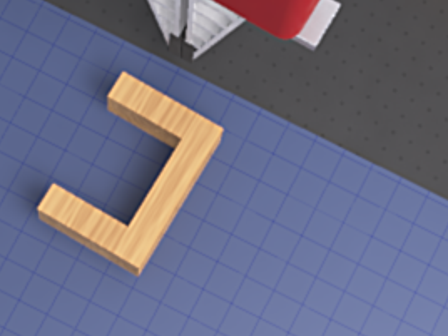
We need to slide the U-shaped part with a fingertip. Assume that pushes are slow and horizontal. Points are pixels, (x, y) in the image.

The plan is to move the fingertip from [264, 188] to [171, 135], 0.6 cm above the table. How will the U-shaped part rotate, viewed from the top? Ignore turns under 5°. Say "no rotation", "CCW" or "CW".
CCW
